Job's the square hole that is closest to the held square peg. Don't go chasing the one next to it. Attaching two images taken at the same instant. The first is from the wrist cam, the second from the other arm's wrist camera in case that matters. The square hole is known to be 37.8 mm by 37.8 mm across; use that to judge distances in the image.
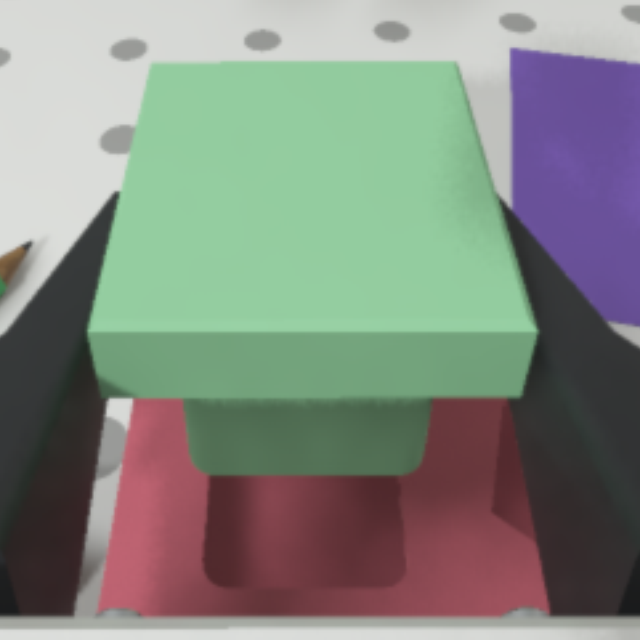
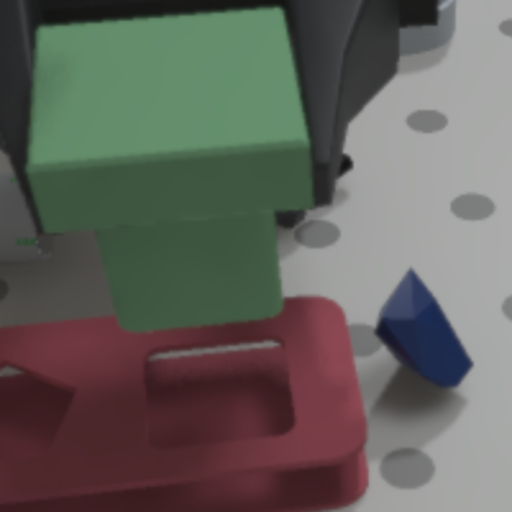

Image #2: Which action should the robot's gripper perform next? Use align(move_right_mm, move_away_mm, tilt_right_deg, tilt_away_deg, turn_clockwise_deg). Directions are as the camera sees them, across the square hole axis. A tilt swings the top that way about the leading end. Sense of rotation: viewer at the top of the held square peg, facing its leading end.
align(-0.1, 0.0, 0, 0, 0)
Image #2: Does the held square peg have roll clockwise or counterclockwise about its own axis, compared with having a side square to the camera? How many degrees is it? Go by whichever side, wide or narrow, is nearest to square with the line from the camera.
clockwise, 3 deg
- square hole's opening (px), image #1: [303, 479]
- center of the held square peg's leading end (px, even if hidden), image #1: [304, 368]
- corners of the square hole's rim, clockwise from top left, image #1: [215, 390], [388, 390], [410, 587], [200, 588]
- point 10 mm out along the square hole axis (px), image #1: [304, 452]
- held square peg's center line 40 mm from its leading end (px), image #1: [307, 206]
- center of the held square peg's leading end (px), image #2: [198, 275]
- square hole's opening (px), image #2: [217, 389]
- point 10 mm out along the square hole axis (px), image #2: [212, 361]
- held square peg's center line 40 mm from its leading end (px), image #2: [170, 117]
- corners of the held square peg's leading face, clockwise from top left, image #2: [121, 237], [266, 222], [280, 317], [123, 333]
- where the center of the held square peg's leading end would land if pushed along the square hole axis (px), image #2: [218, 389]
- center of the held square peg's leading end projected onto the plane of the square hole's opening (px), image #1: [302, 479]
